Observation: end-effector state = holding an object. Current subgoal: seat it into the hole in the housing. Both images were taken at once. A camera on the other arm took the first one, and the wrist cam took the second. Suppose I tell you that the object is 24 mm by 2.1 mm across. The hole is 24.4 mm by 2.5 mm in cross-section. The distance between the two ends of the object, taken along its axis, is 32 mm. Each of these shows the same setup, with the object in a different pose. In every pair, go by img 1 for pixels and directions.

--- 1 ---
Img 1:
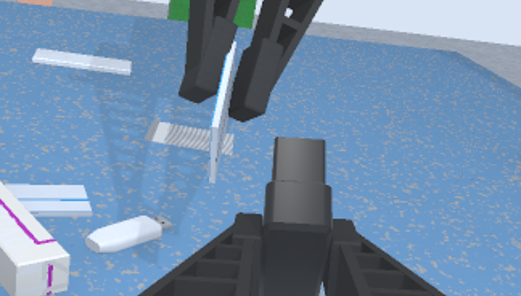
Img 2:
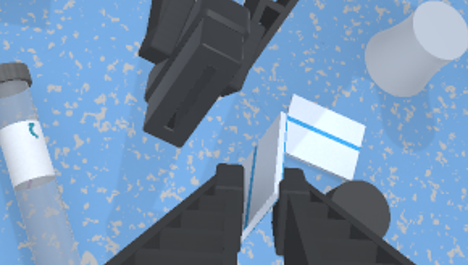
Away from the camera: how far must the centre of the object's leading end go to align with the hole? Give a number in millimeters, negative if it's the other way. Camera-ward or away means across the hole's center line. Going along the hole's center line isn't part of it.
0.8

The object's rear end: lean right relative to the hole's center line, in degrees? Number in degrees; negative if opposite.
4

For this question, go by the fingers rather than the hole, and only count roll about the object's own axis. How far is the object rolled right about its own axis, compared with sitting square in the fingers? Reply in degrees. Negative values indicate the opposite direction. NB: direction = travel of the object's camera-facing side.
-25

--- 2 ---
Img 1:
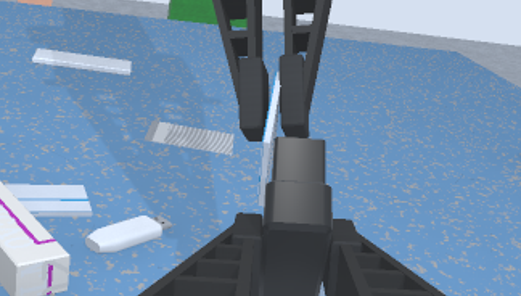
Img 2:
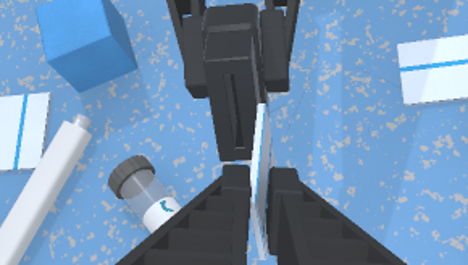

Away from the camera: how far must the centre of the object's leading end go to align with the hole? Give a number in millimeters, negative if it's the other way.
-4.5

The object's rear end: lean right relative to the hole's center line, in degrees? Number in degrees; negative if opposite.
4

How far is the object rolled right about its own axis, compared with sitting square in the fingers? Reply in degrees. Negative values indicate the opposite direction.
11

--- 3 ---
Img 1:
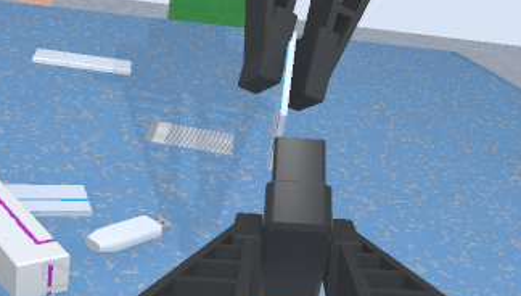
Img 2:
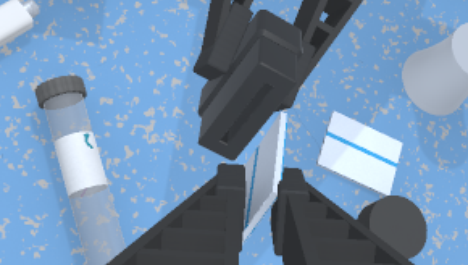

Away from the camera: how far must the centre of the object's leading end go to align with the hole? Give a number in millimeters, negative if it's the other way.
1.7

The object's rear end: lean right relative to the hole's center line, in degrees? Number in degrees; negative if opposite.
3

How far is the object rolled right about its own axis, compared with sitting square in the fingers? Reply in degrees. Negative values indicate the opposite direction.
-23
